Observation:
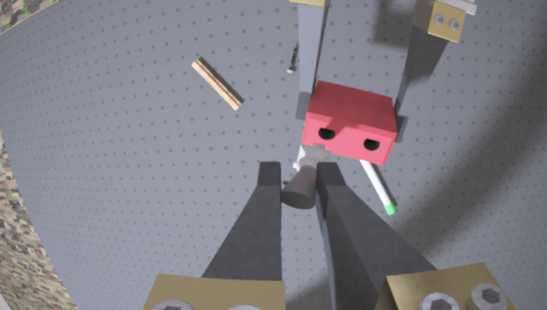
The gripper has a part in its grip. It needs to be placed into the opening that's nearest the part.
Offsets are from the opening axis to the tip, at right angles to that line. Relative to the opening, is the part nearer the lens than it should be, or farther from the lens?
Farther

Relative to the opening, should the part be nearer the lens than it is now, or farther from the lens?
Nearer

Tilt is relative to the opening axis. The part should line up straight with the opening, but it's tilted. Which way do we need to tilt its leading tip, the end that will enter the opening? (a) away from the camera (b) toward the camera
b

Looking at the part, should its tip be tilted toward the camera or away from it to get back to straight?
toward

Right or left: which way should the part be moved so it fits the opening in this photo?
right

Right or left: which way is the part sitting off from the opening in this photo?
left
